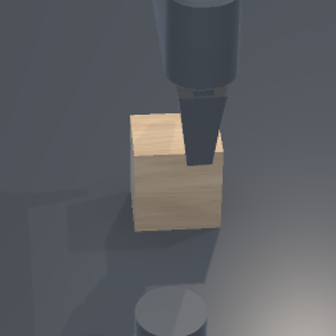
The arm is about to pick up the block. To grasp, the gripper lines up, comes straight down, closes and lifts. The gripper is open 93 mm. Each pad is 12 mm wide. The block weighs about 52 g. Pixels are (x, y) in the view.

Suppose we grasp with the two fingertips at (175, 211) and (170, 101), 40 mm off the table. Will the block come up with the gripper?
Yes.
